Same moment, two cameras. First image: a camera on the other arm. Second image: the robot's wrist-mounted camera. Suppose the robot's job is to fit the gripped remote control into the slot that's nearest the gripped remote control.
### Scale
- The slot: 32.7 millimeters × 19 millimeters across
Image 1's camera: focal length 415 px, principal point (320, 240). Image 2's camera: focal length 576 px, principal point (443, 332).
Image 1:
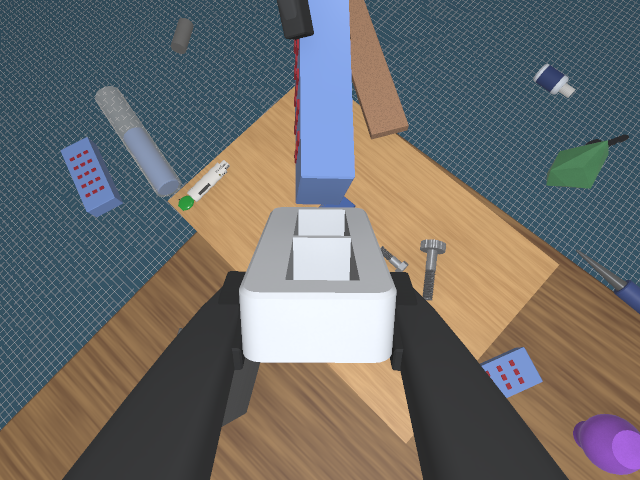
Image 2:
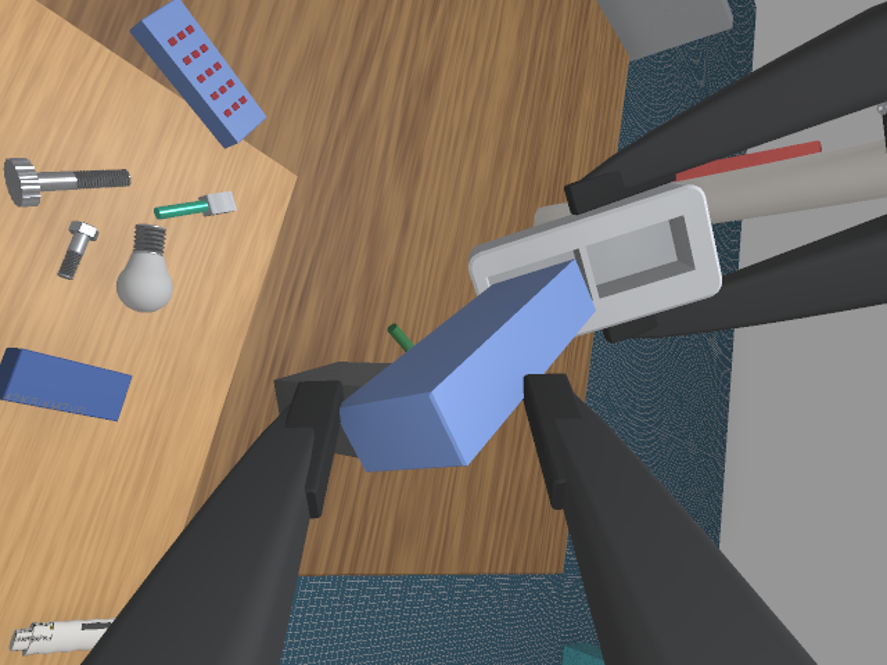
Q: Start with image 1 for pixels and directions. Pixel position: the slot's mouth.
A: (321, 221)
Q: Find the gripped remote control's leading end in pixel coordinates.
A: (322, 192)
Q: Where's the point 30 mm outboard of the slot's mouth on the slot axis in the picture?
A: (322, 138)
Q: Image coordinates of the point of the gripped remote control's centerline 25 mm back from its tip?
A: (321, 128)
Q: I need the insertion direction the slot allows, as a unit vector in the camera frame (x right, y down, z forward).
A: [-0.01, 0.94, 0.33]
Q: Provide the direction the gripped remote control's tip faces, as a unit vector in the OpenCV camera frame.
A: [0.02, 0.98, -0.20]
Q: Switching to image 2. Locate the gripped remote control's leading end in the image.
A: (542, 296)
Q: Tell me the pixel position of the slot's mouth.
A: (539, 289)
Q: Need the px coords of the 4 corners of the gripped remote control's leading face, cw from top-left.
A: (495, 284), (574, 260), (594, 308), (514, 328)
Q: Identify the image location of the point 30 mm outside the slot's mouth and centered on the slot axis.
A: (550, 312)
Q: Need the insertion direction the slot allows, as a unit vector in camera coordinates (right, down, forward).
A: [0.05, -0.29, 0.95]
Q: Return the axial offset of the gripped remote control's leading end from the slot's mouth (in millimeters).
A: 10.8
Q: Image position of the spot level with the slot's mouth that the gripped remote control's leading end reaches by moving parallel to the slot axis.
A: (539, 288)
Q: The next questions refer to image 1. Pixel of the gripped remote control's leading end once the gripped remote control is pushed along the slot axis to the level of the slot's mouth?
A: (322, 221)
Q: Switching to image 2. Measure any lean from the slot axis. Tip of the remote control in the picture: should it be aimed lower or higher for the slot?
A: lower
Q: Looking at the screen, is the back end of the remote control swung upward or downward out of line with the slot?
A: downward
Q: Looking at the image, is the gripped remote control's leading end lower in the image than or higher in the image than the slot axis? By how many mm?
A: 0.2 mm higher
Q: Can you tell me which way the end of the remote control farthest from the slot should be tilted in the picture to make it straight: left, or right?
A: Right
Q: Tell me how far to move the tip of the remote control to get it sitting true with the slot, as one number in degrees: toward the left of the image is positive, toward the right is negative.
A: 29°
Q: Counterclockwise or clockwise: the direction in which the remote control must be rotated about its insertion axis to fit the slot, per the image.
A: clockwise
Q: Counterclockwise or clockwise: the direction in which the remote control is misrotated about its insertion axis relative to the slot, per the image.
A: counterclockwise
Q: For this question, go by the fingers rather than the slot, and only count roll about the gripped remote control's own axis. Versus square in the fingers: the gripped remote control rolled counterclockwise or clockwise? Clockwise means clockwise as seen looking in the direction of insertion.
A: Counterclockwise
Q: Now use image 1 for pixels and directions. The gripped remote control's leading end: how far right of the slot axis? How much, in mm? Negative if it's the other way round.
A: 0.2
